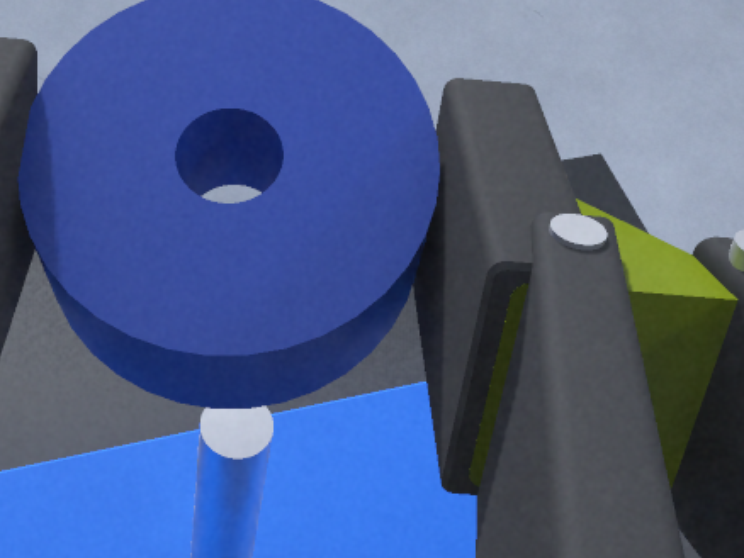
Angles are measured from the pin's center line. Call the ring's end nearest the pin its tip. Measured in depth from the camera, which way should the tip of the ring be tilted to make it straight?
Toward the camera

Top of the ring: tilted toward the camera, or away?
Toward

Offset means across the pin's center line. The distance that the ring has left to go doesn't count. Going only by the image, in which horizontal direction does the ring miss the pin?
Leftward

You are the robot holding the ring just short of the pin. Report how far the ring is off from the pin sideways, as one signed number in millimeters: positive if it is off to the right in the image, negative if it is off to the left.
-2.9 mm

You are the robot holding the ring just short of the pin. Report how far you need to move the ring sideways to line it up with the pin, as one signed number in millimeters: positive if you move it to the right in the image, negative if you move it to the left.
+2.9 mm

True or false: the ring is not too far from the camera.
False

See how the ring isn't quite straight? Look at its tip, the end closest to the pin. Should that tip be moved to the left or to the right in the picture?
Left

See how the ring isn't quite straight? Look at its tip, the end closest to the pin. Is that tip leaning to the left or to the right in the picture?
Right
